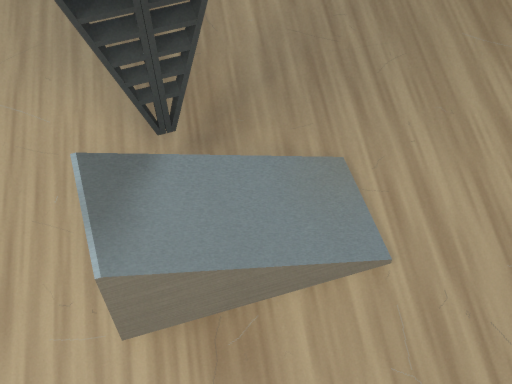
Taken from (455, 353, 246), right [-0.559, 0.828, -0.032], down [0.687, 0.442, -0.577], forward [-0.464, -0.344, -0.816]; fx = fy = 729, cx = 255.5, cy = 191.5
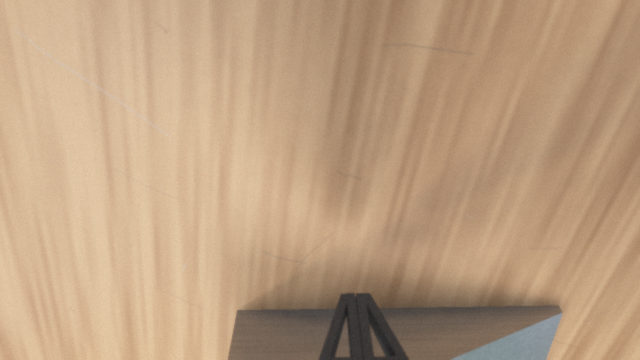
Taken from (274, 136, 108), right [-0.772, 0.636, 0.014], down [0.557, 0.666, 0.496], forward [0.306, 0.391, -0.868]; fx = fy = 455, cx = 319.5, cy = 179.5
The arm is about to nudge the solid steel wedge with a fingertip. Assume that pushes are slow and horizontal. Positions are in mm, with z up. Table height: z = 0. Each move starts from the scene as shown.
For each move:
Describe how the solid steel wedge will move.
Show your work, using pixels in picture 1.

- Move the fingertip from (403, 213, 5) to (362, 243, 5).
Center of mass: (199, 232)
Path: (41, 305) to (174, 260)
Looking along the push, its line passes 1 mm right of the center of mass.
That leaves almost no lever to turn it.
Answer: It slides along with almost no turn.

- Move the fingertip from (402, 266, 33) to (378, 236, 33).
Center of mass: (199, 232)
Path: (143, 346) to (120, 245)
Looking along the push, its line passes 28 mm left of the center of mass.
Pushing on the left turns it clockwise.
Answer: It slides, and turns clockwise by about 15° (seen from above).

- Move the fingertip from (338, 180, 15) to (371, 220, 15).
Center of mass: (199, 232)
Path: (87, 136) to (109, 236)
Looking along the push, its line passes 33 mm right of the center of mass.
Pushing on the right turns it counterclockwise.
Answer: It slides, and turns counterclockwise by about 15° (seen from above).

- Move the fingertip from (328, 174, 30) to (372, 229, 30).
Center of mass: (199, 232)
Path: (84, 89) to (115, 227)
Looking along the push, its line passes 29 mm right of the center of mass.
Pushing on the right turns it counterclockwise.
Answer: It slides, and turns counterclockwise by about 20° (seen from above).

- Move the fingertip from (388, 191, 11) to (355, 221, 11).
Center of mass: (199, 232)
Path: (23, 238) to (138, 212)
Looking along the push, its line passes 19 mm left of the center of mass.
Pushing on the left turns it clockwise.
Answer: It slides, and turns clockwise by about 15° (seen from above).
